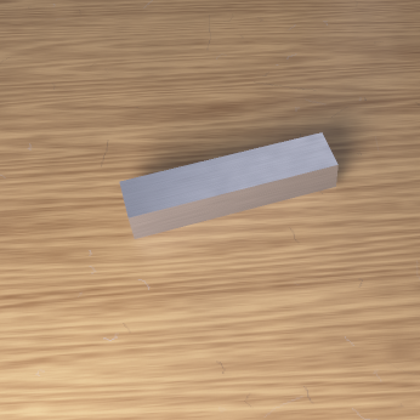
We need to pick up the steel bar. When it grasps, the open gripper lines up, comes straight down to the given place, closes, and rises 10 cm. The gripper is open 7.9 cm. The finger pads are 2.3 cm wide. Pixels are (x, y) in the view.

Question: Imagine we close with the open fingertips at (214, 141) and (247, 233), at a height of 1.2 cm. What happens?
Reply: It's held firmly, and lifts cleanly.
